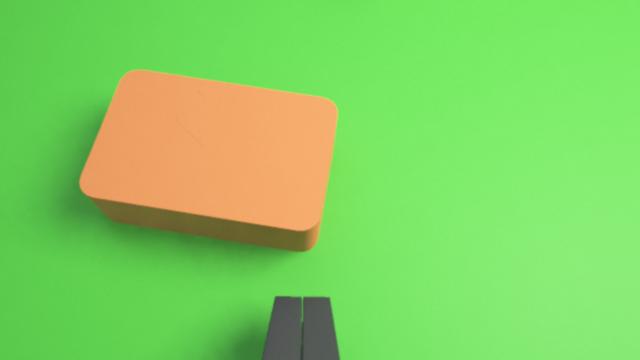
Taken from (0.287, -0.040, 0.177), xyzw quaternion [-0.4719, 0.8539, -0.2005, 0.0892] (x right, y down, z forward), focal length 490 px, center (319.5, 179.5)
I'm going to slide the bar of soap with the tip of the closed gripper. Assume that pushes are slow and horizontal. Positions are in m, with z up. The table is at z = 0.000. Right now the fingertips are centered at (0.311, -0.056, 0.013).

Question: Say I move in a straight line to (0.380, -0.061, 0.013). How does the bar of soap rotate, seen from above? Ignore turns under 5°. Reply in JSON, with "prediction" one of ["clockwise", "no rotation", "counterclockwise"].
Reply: {"prediction": "counterclockwise"}

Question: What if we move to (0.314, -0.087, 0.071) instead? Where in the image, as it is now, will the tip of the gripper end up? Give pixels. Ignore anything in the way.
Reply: (409, 186)
